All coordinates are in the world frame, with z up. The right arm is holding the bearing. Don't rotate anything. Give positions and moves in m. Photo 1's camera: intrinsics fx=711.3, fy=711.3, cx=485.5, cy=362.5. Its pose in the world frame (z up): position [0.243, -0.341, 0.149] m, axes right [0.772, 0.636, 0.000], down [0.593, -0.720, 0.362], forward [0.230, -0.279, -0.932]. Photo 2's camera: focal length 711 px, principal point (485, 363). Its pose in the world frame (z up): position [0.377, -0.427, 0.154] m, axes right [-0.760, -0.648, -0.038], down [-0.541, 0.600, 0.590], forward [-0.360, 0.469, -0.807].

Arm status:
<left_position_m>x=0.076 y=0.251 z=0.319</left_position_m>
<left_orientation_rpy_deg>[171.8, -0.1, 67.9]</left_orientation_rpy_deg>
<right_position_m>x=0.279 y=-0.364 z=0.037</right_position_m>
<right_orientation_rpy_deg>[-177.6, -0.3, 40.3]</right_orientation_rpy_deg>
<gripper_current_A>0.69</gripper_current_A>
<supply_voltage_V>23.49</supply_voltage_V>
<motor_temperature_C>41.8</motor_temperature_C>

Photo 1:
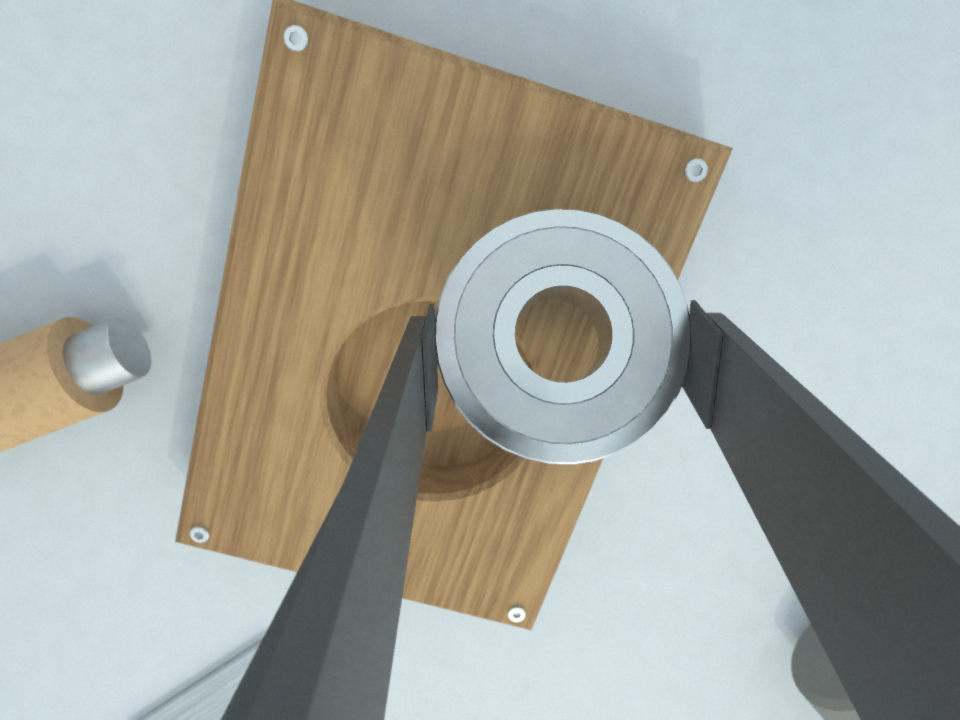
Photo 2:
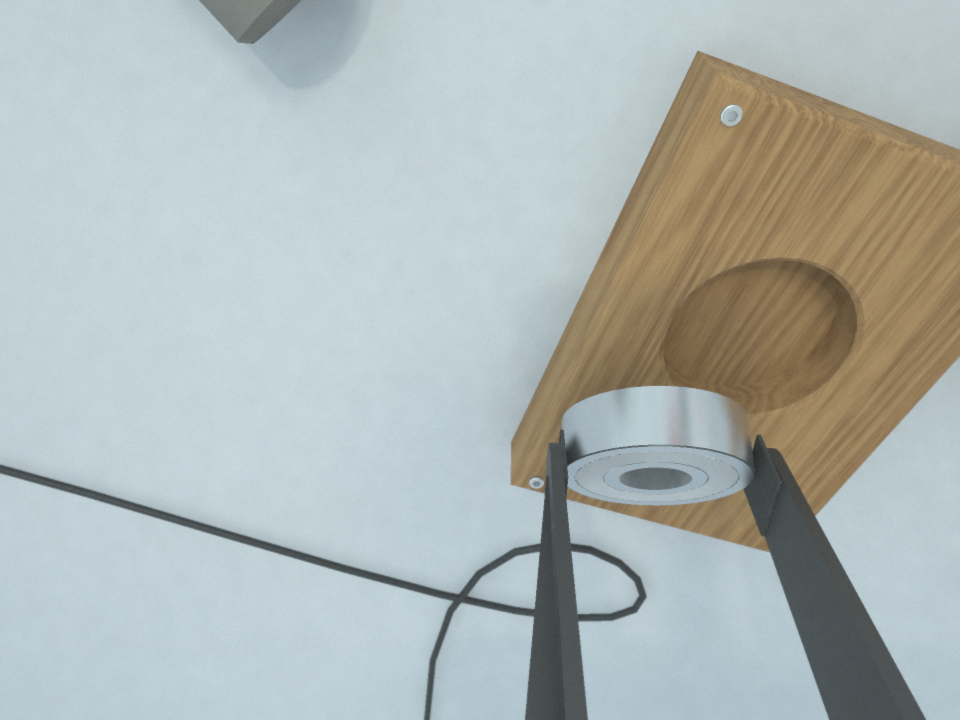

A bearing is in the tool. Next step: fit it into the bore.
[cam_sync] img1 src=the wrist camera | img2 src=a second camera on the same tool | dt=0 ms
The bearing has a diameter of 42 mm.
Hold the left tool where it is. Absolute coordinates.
x=0.076 y=0.251 z=0.319
